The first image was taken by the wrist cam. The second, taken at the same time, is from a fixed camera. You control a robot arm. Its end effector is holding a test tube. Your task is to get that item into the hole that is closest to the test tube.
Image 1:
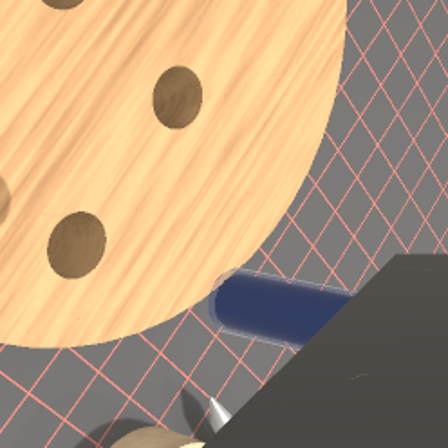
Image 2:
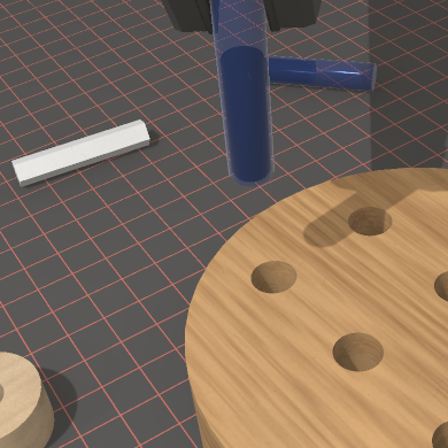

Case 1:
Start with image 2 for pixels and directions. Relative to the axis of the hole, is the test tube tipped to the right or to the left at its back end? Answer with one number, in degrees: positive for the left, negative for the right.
-1
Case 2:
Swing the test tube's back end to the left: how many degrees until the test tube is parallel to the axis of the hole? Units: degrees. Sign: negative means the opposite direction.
+1
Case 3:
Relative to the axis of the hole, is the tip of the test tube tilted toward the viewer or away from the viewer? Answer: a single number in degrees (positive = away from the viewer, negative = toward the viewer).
+3
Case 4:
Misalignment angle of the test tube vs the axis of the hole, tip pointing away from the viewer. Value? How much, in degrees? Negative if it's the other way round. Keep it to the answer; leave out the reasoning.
+3
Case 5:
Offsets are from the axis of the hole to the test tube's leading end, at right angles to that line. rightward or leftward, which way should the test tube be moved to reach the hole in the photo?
rightward
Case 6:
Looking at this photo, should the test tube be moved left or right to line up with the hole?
It should be moved right.
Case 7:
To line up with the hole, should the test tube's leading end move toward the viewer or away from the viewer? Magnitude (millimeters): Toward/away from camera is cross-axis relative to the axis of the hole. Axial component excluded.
Away, 1 mm
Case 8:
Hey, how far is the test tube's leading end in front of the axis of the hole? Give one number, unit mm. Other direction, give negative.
+1
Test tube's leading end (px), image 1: (229, 299)
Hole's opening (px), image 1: (77, 245)
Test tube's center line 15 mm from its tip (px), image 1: (300, 315)
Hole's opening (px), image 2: (273, 276)
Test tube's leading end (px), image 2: (251, 173)
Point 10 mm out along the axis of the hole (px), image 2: (271, 249)
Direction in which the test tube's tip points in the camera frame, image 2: [0.06, 0.68, 0.73]
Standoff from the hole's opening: 36 mm
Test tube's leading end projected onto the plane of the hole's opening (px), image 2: (262, 279)
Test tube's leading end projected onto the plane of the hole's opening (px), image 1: (83, 259)
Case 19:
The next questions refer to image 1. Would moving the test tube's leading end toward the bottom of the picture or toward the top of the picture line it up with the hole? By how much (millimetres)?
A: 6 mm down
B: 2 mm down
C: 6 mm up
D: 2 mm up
D
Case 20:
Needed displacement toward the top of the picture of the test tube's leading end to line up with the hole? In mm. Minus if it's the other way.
+2
